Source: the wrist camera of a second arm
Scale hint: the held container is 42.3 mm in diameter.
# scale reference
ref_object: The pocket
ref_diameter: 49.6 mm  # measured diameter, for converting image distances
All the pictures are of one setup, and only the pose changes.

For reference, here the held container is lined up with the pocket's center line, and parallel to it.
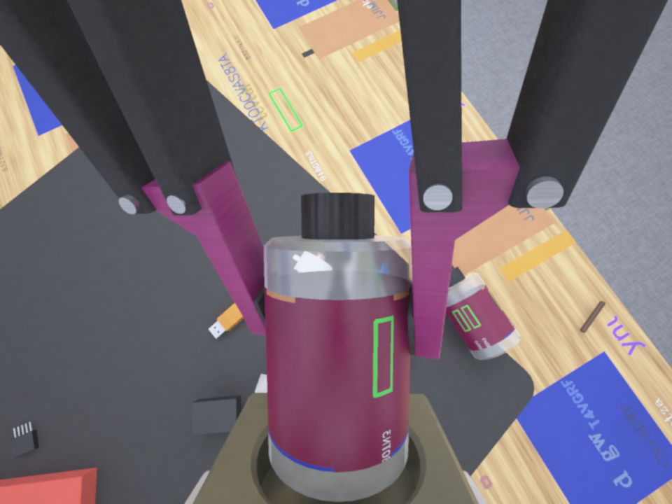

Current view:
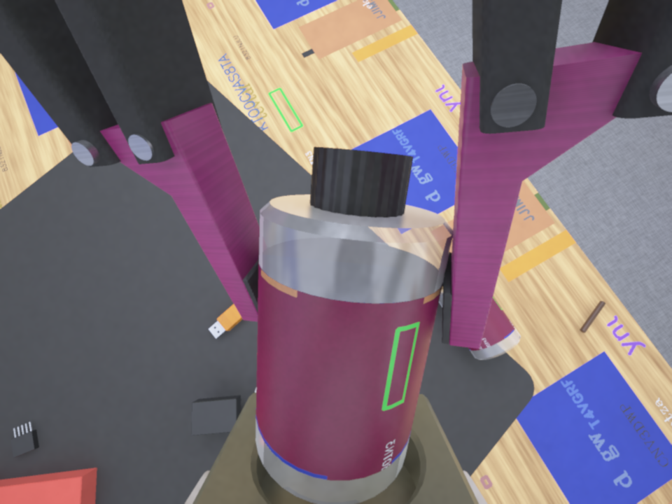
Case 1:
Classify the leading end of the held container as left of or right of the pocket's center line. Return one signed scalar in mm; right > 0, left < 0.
-2.1
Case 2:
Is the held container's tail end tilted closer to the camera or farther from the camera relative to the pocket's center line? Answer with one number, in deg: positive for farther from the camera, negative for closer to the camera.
-12
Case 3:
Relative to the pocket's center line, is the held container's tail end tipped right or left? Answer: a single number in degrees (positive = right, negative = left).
5
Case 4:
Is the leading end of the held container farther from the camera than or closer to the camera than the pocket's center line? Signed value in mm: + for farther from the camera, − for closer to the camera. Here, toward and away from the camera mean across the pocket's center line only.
-6.1
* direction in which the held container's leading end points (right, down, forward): [-0.09, 0.95, 0.30]

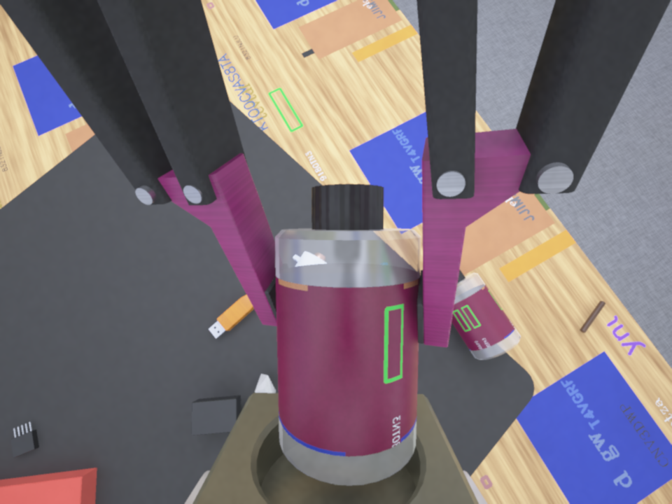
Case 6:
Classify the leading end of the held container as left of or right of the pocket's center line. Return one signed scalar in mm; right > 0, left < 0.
2.8
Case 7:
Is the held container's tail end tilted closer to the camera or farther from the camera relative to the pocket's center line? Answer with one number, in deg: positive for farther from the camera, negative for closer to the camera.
0
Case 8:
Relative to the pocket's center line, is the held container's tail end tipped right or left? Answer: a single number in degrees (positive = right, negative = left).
0
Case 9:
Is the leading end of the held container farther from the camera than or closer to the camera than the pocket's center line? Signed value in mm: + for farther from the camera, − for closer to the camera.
2.1
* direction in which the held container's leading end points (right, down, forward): [0.00, 1.00, 0.10]
